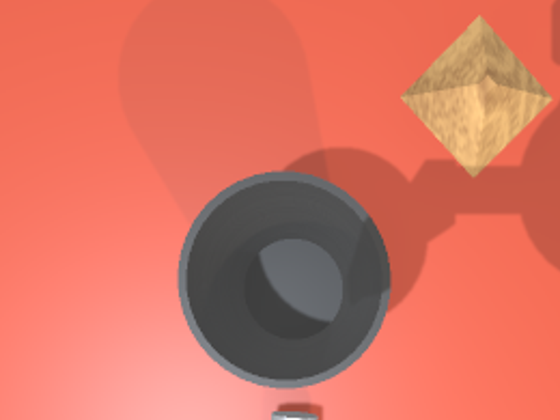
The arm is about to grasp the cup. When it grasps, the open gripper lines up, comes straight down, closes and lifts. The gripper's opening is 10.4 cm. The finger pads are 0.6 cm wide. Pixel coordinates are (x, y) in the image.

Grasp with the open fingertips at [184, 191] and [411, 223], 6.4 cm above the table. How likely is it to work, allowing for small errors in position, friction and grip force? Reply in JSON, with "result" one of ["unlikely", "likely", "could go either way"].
{"result": "unlikely"}
